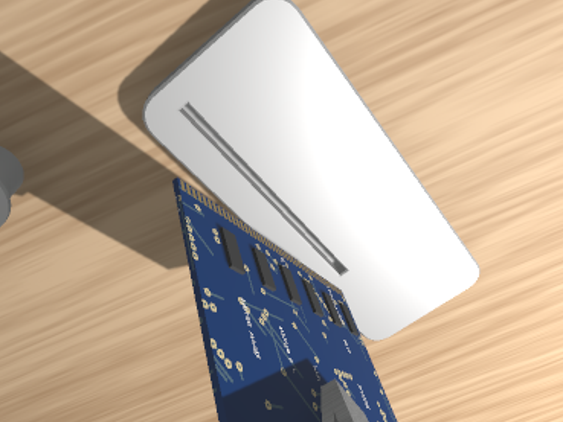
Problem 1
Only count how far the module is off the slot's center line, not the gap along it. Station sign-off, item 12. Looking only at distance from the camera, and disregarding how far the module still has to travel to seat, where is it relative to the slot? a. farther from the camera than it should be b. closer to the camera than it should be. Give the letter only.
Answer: b

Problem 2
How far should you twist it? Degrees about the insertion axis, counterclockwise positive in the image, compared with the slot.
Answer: +2

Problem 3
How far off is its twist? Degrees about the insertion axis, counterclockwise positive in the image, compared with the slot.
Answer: -2

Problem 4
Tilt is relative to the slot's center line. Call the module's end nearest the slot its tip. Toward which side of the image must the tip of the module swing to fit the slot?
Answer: Right

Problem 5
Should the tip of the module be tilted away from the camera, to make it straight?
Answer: Yes

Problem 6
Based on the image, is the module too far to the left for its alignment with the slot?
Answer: Yes

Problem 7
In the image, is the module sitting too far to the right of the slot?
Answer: No

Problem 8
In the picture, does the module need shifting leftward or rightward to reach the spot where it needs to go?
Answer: It needs shifting rightward.
